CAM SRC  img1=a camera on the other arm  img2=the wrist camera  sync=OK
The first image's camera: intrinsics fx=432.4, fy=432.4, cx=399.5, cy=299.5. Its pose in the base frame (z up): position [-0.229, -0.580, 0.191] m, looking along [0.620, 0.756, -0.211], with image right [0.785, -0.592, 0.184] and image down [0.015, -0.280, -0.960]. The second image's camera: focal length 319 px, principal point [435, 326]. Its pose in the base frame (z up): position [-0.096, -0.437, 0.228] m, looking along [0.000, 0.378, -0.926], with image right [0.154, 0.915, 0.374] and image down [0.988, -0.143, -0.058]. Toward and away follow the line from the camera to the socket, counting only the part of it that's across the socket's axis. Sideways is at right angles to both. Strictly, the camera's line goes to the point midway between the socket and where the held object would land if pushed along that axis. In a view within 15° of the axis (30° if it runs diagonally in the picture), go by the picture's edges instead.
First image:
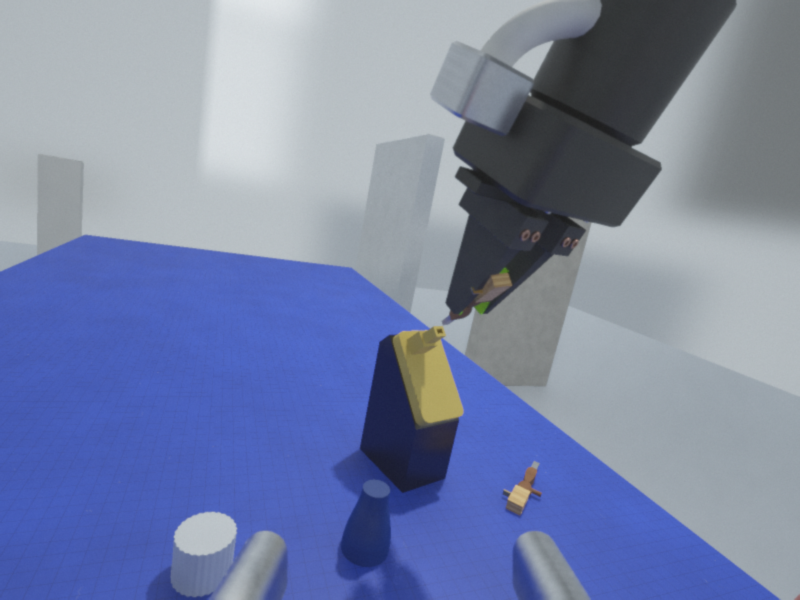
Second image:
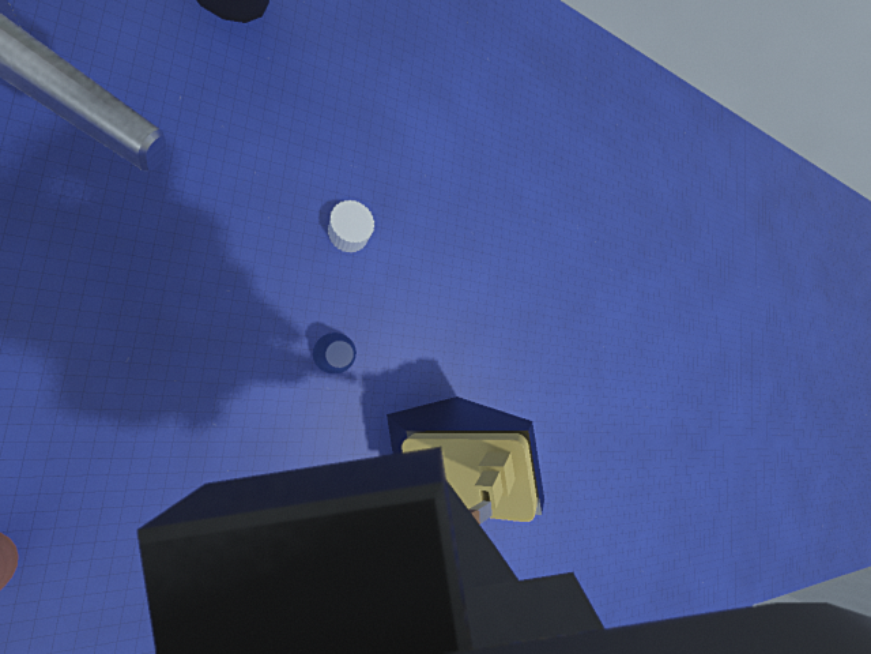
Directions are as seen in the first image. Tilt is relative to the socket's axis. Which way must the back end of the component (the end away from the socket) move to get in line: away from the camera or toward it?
Away from the camera
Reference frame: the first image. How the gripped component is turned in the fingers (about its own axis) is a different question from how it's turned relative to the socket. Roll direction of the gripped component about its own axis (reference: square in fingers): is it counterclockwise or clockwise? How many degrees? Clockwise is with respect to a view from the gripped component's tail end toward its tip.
Hard to tell from this view: probably between 15 deg clockwise and 16 deg counterclockwise. I'd look again from closer, or from another side.
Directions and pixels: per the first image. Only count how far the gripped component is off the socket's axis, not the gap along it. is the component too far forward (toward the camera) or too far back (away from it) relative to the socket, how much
too far back, 1.2 mm
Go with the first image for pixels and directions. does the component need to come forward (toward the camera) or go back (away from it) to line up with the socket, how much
forward, 1.2 mm
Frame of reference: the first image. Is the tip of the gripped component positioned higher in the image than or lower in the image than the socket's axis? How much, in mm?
higher, 2.7 mm
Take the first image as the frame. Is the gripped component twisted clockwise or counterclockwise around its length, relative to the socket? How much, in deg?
Unclear from this view: somewhere between 24 deg clockwise and 7 deg counterclockwise. A closer look or another angle would help.
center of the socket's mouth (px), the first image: [439, 331]
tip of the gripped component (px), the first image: [445, 322]
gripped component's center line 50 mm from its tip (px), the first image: [481, 295]
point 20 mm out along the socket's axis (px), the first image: [459, 318]
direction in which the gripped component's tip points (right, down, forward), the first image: [-0.32, 0.36, 0.88]
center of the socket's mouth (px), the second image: [485, 497]
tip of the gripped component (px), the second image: [487, 508]
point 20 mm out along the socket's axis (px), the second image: [468, 529]
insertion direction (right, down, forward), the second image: [0.41, -0.06, 0.91]
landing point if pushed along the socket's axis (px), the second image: [492, 498]
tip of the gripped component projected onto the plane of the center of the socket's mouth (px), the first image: [438, 327]
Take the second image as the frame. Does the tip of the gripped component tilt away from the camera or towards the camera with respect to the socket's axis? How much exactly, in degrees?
away, 13 deg
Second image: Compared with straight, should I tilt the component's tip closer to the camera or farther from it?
Closer to the camera.
